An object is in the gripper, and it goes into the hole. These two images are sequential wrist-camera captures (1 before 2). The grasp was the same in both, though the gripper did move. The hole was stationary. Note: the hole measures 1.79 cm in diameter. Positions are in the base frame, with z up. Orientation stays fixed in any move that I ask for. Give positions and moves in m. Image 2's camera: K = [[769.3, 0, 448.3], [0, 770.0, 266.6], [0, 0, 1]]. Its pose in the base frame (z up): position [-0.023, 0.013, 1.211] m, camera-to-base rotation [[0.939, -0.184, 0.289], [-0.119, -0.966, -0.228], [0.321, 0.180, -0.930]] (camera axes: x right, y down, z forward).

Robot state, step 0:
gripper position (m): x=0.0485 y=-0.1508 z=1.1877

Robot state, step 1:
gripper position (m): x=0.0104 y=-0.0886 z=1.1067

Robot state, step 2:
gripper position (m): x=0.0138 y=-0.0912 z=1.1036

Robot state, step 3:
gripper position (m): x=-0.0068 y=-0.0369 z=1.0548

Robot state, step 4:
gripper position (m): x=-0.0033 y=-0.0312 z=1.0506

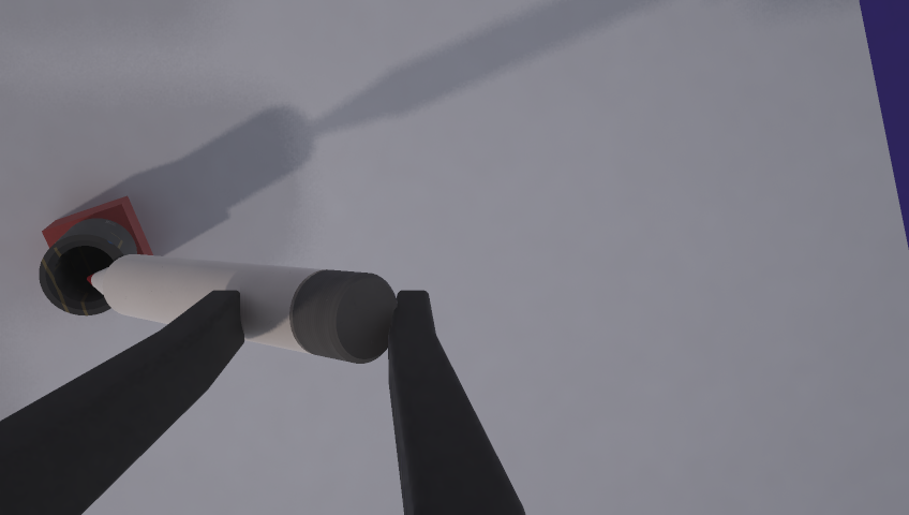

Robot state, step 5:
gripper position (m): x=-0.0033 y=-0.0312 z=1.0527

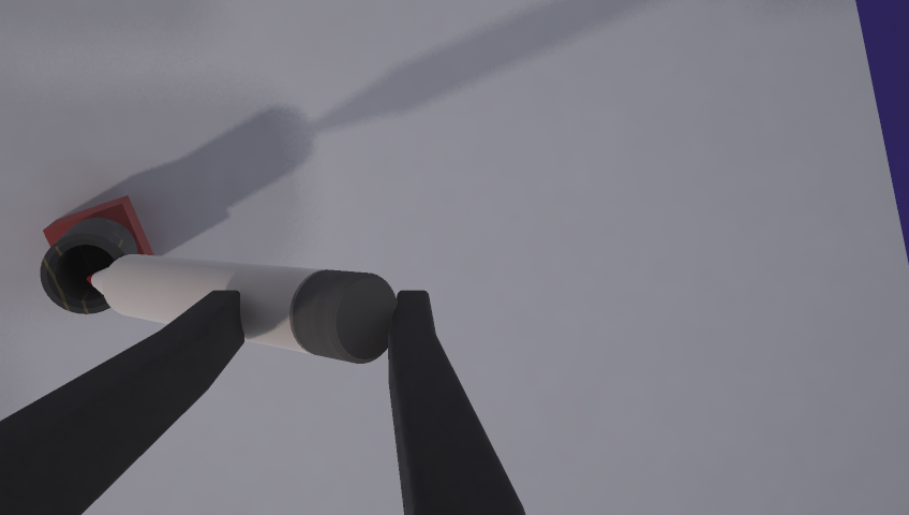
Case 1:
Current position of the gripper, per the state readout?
x=-0.0033 y=-0.0312 z=1.0527

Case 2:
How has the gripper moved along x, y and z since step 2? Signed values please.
x=-0.0171 y=0.0600 z=-0.0509
